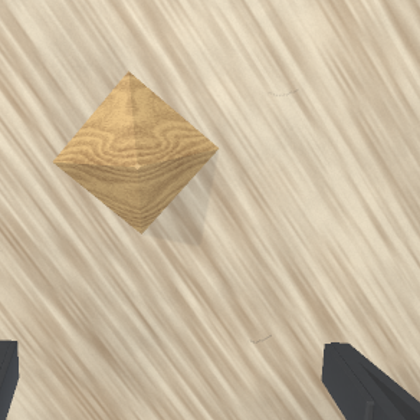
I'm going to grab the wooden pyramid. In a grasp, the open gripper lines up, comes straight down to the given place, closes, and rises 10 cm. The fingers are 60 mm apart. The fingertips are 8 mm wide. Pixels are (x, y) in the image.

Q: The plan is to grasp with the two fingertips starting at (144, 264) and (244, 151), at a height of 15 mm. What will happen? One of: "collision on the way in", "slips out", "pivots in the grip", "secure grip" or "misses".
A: misses
